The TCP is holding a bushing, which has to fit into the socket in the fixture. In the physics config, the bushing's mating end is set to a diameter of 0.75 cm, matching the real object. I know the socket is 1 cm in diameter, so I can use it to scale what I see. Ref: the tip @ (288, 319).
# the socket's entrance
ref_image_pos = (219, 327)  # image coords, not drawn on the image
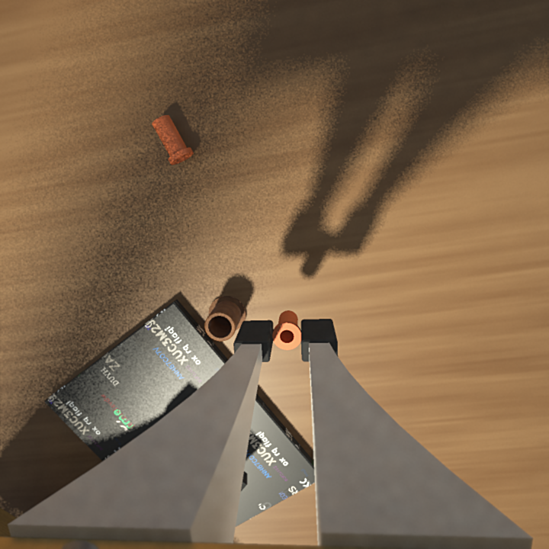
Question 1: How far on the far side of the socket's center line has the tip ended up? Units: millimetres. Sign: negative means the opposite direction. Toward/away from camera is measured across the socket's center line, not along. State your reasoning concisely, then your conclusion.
Tip at (288, 319), socket at (219, 327)
Gap along the axis ≈ 4.0 mm
Pushed straight in, it lands at (288, 315)
Its miss has a component of 33.0 px nearer to the camera
Scale that way ≈ 2.27 px/mm
Offset = 33.0 / 2.27 = 14.5 mm
Answer: -14.5
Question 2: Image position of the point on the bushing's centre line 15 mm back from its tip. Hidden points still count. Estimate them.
(287, 335)
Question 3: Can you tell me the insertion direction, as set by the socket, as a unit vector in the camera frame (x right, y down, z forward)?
[0.07, -0.25, 0.97]
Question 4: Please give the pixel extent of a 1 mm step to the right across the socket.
2.4
